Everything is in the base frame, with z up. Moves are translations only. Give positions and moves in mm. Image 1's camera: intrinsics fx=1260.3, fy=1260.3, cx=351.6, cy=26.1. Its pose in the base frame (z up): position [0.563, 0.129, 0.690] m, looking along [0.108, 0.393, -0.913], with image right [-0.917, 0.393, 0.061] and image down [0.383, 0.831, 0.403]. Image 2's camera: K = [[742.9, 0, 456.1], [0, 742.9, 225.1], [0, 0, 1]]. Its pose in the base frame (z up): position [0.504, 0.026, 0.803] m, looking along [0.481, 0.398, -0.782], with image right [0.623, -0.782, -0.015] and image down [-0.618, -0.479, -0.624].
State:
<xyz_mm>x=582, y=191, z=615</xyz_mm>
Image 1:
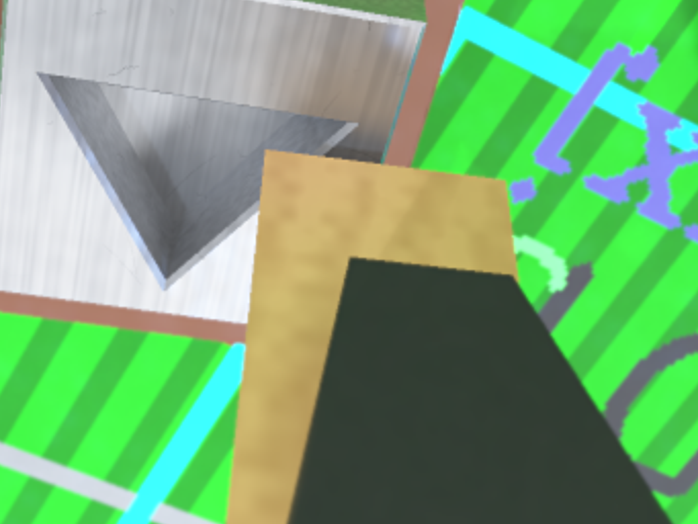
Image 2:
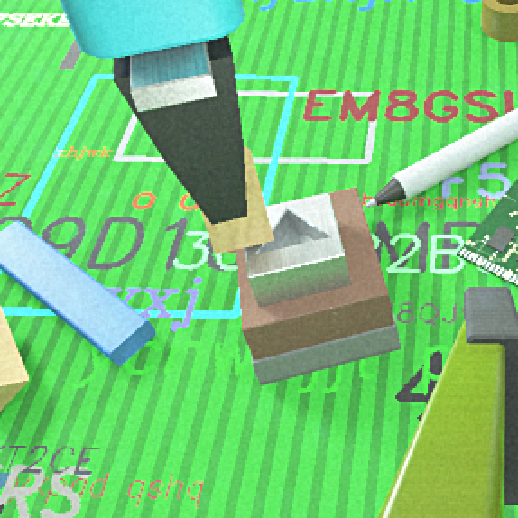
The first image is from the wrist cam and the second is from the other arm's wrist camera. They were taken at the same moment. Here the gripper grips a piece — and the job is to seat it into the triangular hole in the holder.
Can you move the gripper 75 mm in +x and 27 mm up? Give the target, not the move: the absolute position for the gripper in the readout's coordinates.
x=657, y=191, z=642
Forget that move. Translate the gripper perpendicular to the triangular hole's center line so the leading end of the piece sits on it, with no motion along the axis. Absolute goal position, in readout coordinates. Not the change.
x=595, y=182, z=615
